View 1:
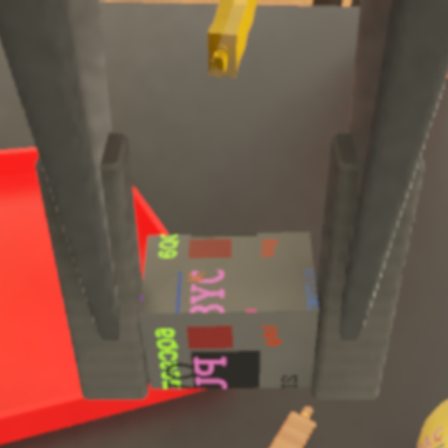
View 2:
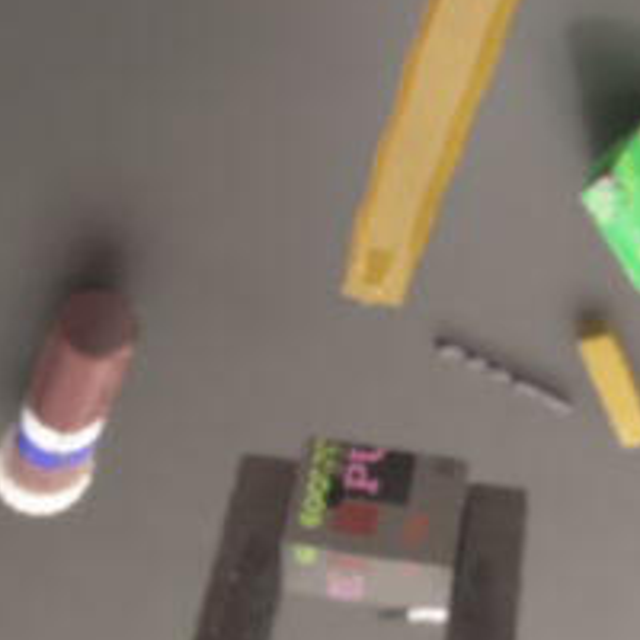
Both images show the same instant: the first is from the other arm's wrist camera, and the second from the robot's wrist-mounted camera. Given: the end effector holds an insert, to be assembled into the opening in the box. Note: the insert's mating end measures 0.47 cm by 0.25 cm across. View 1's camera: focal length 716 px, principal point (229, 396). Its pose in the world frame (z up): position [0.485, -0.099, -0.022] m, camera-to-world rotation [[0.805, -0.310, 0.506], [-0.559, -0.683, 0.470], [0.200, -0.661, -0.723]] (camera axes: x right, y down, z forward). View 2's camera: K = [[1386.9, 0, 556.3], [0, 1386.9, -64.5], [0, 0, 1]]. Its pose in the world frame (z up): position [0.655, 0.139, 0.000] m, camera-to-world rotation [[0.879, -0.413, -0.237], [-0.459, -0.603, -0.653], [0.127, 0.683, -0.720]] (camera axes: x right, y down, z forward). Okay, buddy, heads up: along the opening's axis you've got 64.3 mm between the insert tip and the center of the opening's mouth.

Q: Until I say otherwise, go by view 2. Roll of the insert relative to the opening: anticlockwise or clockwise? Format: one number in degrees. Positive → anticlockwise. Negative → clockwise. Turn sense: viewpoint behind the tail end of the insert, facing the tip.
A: 2
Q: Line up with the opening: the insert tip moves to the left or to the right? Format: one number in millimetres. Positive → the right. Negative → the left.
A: -3.6
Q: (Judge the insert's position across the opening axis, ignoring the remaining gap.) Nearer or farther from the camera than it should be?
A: nearer
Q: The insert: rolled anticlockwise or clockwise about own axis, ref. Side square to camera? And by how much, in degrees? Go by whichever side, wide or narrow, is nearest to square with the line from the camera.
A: 8° anticlockwise
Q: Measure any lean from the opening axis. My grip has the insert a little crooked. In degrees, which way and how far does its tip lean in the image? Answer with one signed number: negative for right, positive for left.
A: 8°
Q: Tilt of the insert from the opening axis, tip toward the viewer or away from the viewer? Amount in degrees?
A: 2° away
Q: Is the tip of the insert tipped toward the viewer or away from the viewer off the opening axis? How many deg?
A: 2° away
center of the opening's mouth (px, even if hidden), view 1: (189, 277)
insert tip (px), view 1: (218, 67)
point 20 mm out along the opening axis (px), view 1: (193, 204)
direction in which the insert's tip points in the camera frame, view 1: [-0.15, 0.76, -0.63]
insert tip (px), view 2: (369, 286)
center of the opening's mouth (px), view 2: (334, 490)
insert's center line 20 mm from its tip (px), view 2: (402, 190)
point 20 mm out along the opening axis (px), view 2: (335, 428)
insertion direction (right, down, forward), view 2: [-0.12, 0.70, 0.70]
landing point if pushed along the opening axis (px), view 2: (357, 521)
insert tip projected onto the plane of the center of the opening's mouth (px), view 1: (214, 257)
